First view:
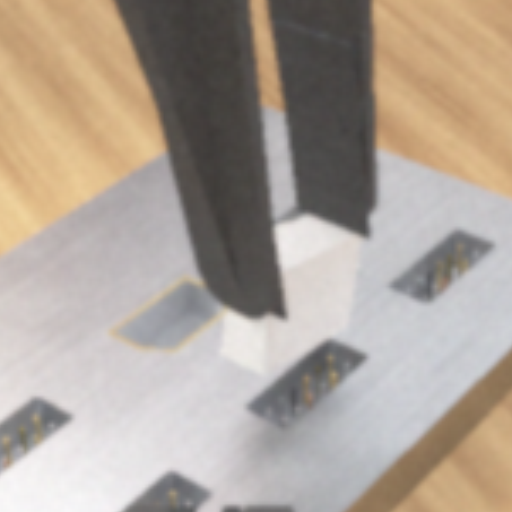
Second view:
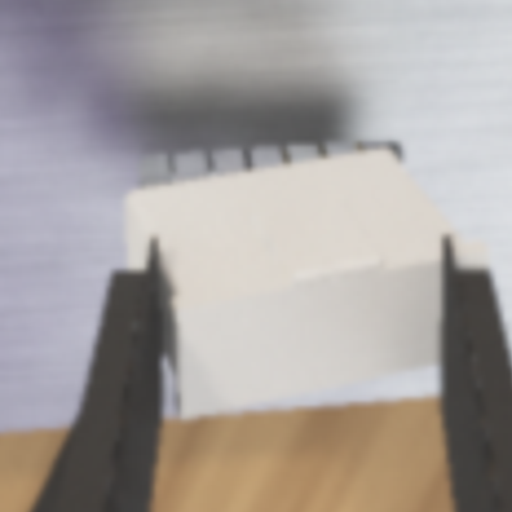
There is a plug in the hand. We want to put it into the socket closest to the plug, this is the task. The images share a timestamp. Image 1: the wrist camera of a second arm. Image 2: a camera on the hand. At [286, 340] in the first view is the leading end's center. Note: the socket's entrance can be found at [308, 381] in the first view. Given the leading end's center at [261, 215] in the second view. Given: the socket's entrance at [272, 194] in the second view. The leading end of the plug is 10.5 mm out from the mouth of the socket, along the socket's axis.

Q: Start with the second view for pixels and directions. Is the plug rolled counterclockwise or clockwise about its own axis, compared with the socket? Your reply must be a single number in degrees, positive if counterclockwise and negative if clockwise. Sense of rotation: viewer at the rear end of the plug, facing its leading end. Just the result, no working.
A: 0
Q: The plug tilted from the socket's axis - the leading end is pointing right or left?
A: left
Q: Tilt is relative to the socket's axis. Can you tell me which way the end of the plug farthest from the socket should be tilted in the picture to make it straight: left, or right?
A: Left
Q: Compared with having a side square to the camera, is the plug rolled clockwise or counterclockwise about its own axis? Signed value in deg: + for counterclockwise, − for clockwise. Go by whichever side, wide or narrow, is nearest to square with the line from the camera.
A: -28
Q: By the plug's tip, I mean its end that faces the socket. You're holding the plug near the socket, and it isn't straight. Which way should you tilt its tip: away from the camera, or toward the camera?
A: away
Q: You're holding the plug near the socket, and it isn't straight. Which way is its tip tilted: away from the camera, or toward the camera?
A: toward
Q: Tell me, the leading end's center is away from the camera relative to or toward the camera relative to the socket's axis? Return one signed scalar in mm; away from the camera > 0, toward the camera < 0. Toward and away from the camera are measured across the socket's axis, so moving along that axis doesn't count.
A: -4
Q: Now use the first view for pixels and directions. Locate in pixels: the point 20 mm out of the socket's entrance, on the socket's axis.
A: [307, 302]
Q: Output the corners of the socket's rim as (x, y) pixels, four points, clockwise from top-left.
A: [242, 408], [327, 336], [371, 356], [287, 430]
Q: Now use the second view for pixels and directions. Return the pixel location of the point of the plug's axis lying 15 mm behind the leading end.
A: [311, 292]
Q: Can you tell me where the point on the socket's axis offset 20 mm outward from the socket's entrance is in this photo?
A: [296, 293]
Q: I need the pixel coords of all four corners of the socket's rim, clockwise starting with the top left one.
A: [137, 156], [403, 139], [401, 231], [141, 250]
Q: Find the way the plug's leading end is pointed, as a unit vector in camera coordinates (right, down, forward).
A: [-0.33, -0.34, 0.88]
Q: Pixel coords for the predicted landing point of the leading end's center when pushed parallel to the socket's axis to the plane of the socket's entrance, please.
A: [250, 167]
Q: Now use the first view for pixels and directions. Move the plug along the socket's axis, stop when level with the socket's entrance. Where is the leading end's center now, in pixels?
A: [287, 380]
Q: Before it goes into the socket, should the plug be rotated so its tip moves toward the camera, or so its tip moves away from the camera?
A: It should be rotated so its tip moves away from the camera.
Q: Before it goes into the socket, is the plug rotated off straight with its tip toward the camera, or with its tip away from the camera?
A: It's rotated with its tip toward the camera.
